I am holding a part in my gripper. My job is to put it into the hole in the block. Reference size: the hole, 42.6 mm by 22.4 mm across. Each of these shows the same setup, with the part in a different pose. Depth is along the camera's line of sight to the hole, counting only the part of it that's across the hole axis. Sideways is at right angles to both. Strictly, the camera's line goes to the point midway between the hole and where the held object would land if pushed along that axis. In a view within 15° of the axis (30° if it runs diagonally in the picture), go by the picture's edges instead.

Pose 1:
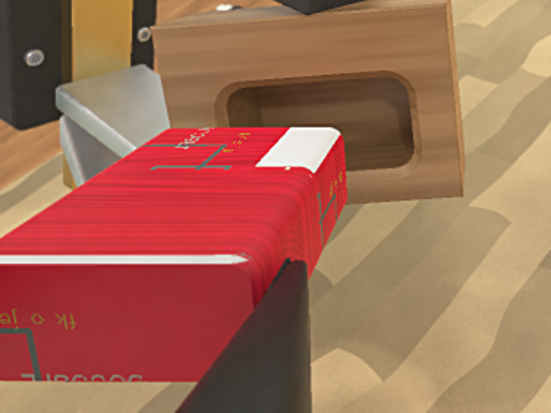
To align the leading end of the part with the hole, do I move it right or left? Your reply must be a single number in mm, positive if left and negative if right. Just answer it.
-10.8
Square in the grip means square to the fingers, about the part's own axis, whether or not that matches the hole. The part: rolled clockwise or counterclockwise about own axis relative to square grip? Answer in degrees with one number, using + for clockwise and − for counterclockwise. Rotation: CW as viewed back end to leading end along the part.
0
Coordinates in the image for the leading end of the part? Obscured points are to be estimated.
(255, 168)
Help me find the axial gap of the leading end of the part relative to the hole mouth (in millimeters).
11.6 mm

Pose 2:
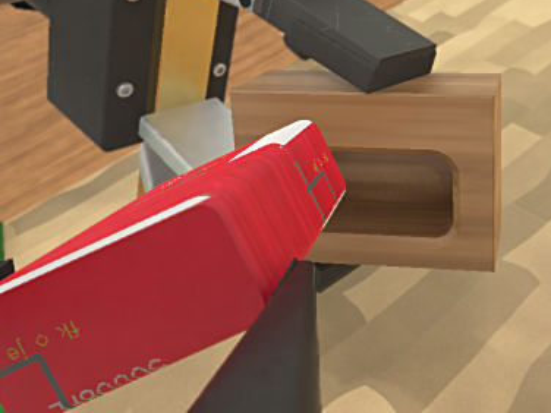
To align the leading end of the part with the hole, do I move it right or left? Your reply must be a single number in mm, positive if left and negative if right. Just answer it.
-18.9
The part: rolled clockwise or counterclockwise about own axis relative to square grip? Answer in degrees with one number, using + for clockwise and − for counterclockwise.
-24
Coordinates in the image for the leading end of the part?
(250, 190)
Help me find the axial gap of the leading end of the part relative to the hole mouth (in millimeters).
22.4 mm

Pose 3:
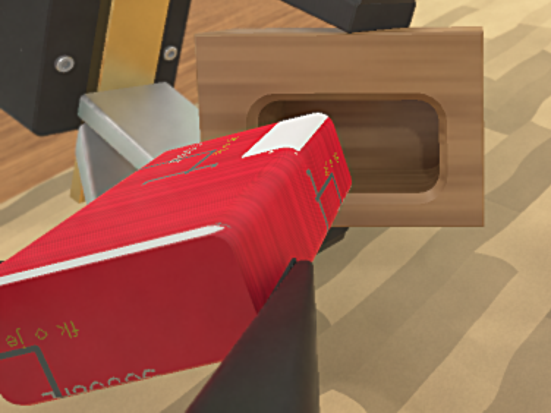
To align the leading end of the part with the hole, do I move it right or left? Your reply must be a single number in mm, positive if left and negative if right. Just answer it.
-16.9
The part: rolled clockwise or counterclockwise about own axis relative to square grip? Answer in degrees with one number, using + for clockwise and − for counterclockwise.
-14
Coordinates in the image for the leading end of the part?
(256, 171)
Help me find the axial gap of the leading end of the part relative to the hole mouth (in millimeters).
11.8 mm

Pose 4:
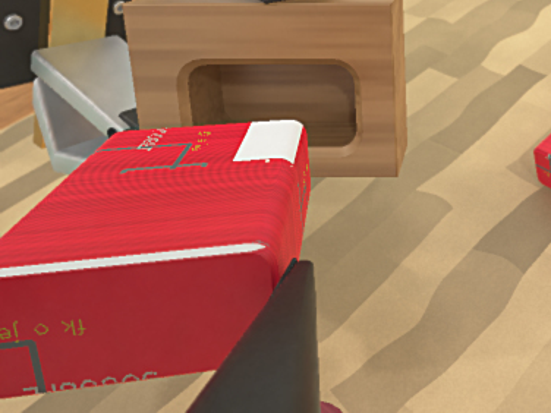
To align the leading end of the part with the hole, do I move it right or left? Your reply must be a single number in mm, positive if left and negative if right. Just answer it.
-3.3
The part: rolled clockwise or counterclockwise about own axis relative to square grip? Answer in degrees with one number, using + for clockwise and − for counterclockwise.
0
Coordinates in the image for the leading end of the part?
(214, 165)
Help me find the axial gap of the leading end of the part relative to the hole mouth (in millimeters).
27.1 mm

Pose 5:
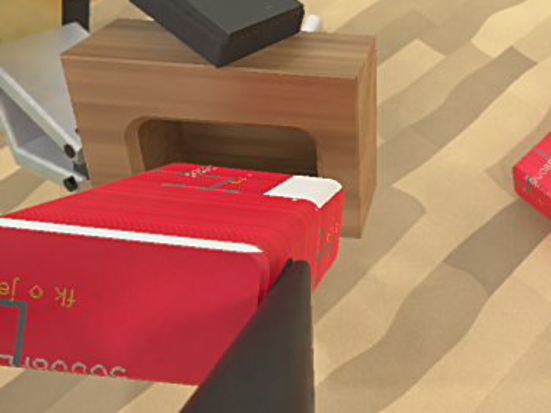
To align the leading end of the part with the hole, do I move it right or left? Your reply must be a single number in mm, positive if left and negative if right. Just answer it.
9.9
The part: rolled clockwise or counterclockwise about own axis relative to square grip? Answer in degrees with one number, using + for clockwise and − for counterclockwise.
7
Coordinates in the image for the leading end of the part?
(250, 214)
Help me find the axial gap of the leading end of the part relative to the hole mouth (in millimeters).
15.9 mm
